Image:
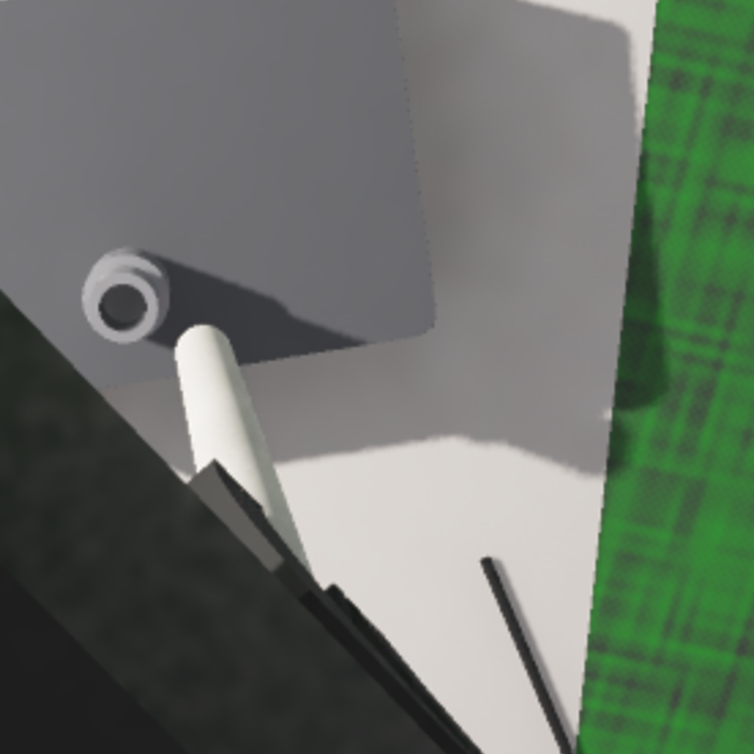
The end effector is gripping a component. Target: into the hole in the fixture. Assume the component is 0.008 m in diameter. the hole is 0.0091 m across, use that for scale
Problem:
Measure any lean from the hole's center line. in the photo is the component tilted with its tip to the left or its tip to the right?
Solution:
left
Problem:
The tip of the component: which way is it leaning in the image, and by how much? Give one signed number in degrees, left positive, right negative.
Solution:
2°
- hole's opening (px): (122, 307)
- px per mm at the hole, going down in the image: 5.3
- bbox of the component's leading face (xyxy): [176, 325, 231, 379]
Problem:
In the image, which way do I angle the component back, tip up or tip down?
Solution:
Tip down
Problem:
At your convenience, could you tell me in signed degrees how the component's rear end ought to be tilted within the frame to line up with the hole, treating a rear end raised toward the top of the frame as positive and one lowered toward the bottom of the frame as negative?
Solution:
+3°
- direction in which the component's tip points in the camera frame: [-0.04, -0.26, 0.96]
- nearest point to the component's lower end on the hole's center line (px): (104, 366)
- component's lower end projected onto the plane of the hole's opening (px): (199, 297)
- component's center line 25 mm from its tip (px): (213, 389)
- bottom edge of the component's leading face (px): (203, 380)
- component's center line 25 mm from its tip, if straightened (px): (205, 379)
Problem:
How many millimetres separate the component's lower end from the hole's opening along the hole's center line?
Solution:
Can't tell exactly when looking along the axis: probably 56 to 88 mm. A look from the side would settle it.
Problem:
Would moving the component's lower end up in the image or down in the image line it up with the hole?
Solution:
down
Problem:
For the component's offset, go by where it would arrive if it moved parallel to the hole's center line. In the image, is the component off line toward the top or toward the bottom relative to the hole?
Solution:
Toward the top
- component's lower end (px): (203, 352)
